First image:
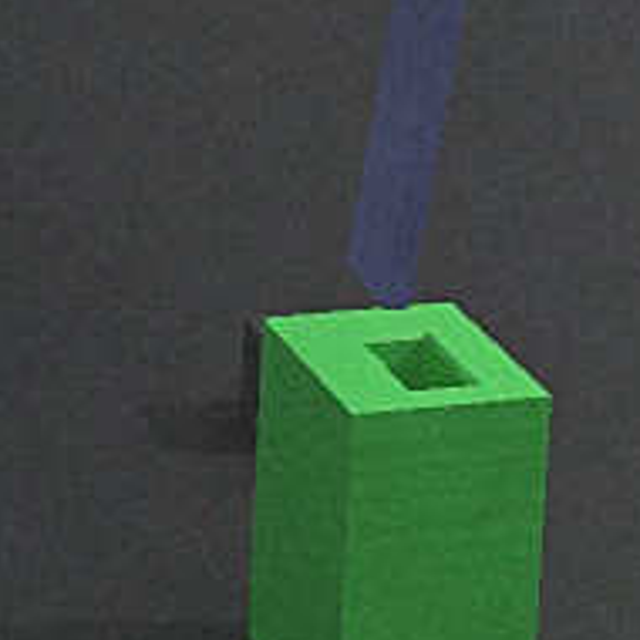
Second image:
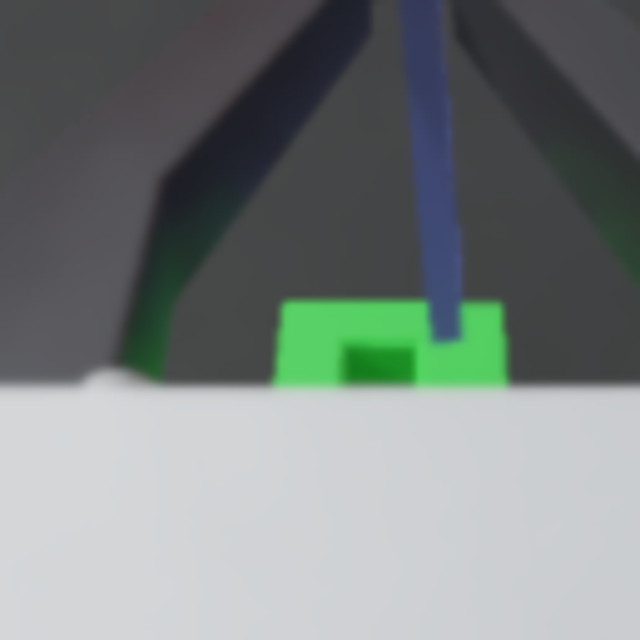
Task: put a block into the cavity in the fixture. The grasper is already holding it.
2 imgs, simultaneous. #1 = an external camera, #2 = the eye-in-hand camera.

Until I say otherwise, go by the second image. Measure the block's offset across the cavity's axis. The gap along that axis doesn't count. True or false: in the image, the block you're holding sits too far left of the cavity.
False
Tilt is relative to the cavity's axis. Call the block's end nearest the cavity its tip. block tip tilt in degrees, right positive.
4
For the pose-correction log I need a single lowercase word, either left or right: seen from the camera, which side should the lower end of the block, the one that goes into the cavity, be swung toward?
left
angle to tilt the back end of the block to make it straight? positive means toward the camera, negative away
+7°
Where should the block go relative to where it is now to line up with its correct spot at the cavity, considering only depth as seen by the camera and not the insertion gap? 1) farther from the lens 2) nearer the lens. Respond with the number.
2
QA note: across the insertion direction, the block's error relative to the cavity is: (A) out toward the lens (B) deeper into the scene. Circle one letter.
B
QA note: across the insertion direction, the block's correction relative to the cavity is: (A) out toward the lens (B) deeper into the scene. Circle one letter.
A
